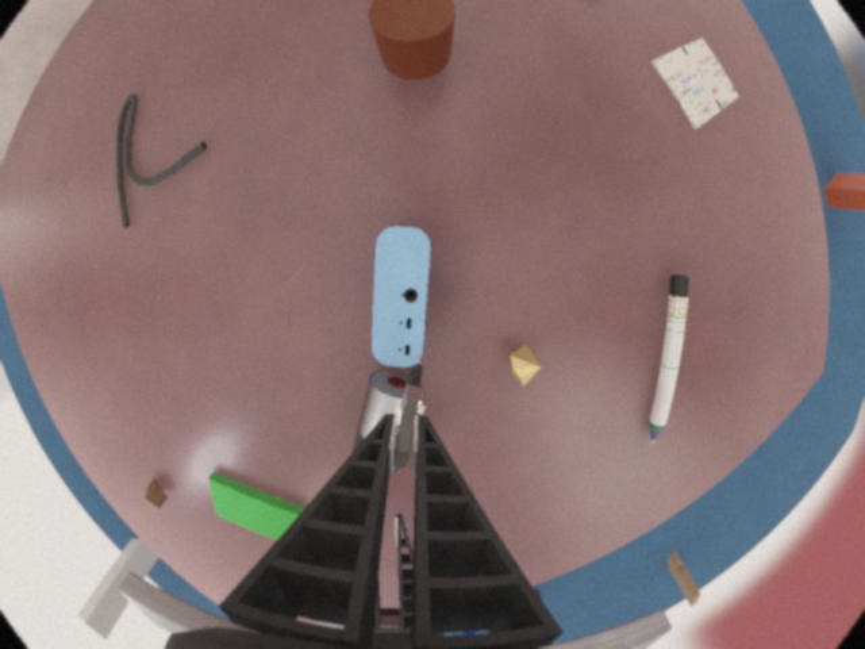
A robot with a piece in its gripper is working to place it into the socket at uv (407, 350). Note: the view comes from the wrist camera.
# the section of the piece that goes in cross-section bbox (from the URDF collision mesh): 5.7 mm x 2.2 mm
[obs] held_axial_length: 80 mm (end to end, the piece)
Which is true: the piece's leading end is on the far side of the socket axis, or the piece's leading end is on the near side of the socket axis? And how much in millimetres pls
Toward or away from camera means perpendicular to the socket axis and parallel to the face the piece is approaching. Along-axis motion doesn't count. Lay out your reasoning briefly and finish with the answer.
Tip at (417, 364), socket at (407, 350)
Gap along the axis ≈ 4.9 mm
Pushed straight in, it lands at (418, 360)
Its miss has a component of 8.9 px to the far side
Scale that way ≈ 1.67 px/mm
Offset = 8.9 / 1.67 = 5.3 mm
Final answer: far side, 5.3 mm
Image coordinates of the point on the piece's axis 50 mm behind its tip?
(409, 412)
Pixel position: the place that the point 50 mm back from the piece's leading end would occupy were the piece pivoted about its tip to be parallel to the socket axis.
(412, 412)
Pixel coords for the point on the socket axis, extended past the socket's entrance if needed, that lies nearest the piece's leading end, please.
(406, 353)
